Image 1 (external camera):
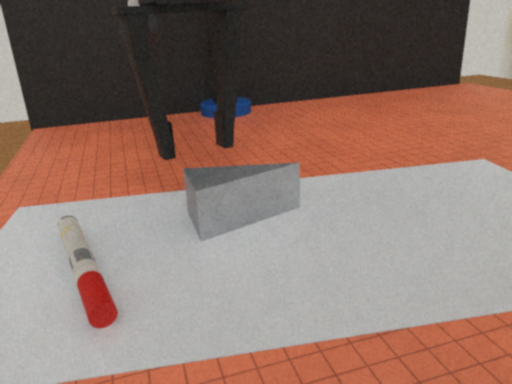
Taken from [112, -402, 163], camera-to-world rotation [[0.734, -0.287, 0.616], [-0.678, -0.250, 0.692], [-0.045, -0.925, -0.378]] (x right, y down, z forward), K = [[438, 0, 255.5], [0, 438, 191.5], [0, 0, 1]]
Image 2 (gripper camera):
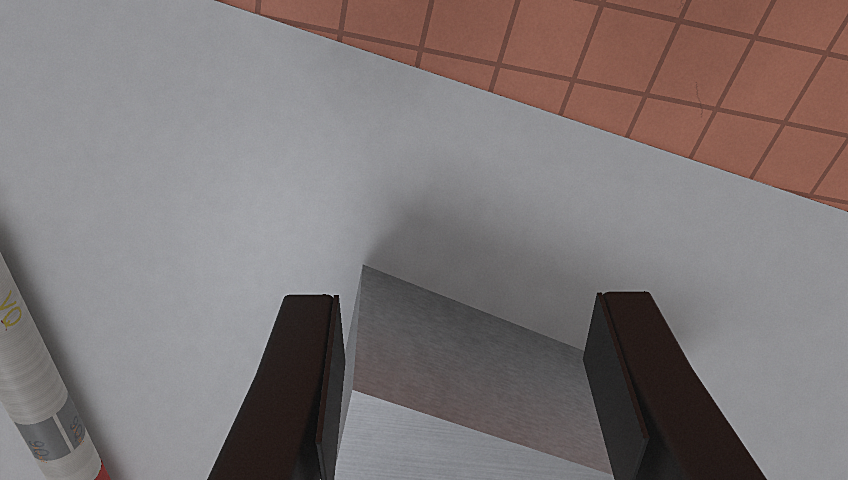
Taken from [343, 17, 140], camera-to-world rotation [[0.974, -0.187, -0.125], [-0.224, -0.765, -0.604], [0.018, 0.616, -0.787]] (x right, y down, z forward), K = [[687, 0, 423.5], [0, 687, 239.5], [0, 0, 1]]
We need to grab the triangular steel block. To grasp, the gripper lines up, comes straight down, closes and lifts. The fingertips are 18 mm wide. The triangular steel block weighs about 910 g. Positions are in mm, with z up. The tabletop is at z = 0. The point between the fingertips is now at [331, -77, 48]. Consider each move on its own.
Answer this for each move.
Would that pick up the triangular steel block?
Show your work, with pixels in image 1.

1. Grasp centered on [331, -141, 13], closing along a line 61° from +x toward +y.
Open fingertips: [239, 194] and [251, 215]
Their height above the table: 13 mm
Way in: clear.
The fingers overlap it by 30 mm from their tips.
Width at the pads: 35 mm
Once gripped, the pads press on it about 15° from head-on.
Weight: about 910 g
Center of mass: [229, 197], 12 mm horizontally from the middle of where it's gripped
The pads can hold that.
Answer: Yes.

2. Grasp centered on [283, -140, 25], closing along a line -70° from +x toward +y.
Open fingertips: [172, 204] and [223, 213]
Their height above the table: 25 mm
Way in: clear.
The fingers overlap it by 17 mm from their tips.
They meet a corner or a slope.
That's too steep for friction to hold.
Answer: No.

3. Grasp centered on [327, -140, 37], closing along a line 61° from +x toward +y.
Open fingertips: [233, 170] and [244, 189]
Their height above the table: 37 mm
Way in: clear.
The fingers overlap it by 6 mm from their tips.
Width at the pads: 38 mm
Once gripped, the pads press on it about 15° from head-on.
Weight: about 910 g
Center of mass: [229, 197], 8 mm horizontally from the middle of where it's gripped
The pads can hold that.
Answer: Yes.

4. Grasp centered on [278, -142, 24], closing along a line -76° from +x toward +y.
Open fingertips: [170, 206] and [217, 218]
Their height above the table: 24 mm
Way in: clear.
The fingers overlap it by 18 mm from their tips.
They meet a corner or a slope.
That's too steep for friction to hold.
Answer: No.

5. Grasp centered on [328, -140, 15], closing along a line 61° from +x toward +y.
Open fingertips: [236, 192] and [248, 213]
Their height above the table: 15 mm
Way in: clear.
The fingers overlap it by 27 mm from their tips.
Width at the pads: 37 mm
Once gripped, the pads press on it about 15° from head-on.
Weight: about 910 g
Center of mass: [229, 197], 10 mm horizontally from the middle of where it's gripped
The pads can hold that.
Answer: Yes.
